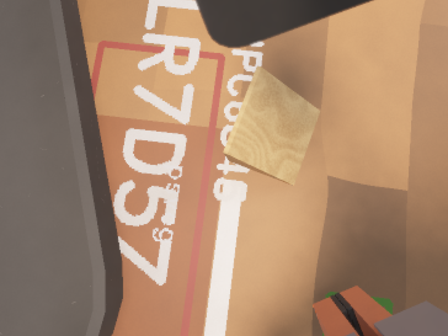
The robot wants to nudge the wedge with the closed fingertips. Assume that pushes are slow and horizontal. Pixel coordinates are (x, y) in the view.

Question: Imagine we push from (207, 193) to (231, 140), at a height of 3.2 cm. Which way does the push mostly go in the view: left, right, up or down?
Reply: up

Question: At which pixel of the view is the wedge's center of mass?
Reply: (266, 128)

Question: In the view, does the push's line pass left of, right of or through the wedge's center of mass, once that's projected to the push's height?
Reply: Left of it

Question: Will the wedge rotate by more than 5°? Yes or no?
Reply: Yes
